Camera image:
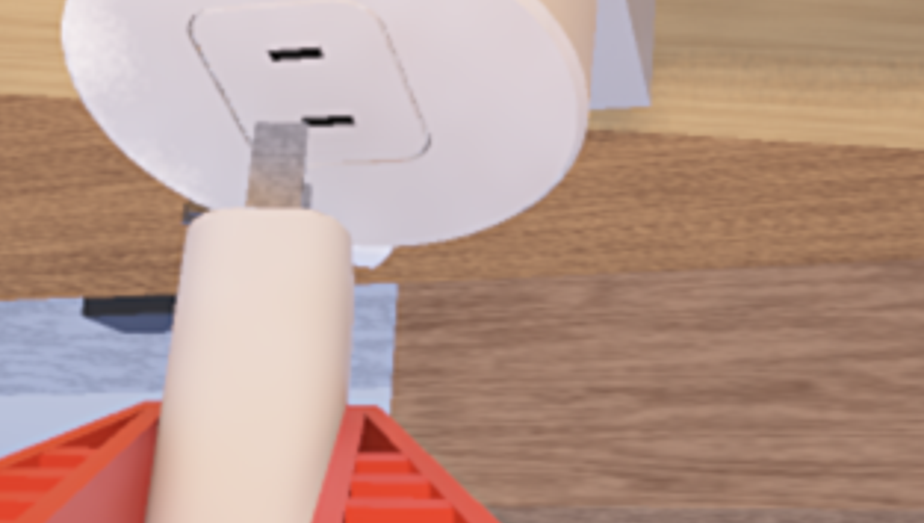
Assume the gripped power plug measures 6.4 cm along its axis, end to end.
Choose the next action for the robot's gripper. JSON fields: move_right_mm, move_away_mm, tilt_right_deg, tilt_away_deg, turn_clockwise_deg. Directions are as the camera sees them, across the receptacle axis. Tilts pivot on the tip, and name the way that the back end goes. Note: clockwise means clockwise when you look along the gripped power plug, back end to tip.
{"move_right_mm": 1.2, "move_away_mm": -6.5, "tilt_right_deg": -7, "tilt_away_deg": 0, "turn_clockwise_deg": -16}
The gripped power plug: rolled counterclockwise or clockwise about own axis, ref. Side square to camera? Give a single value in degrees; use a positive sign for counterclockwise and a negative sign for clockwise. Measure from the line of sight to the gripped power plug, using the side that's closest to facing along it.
6
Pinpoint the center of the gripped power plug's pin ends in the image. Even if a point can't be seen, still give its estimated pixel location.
(284, 155)
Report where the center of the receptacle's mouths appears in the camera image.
(312, 88)
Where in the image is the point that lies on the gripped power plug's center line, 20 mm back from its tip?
(270, 297)
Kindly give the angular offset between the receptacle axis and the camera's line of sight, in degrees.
52
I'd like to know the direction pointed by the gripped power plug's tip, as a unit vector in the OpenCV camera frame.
[0.00, -0.75, 0.66]
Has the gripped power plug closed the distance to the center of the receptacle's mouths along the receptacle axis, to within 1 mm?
no
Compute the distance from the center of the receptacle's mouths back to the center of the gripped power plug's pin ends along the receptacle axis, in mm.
6.0
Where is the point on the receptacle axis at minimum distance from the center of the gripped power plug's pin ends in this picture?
(302, 126)
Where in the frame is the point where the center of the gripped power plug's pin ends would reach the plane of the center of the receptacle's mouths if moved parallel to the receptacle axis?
(294, 117)
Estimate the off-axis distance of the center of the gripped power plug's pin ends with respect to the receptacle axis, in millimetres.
6.6
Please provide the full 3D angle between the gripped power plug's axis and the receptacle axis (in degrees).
7
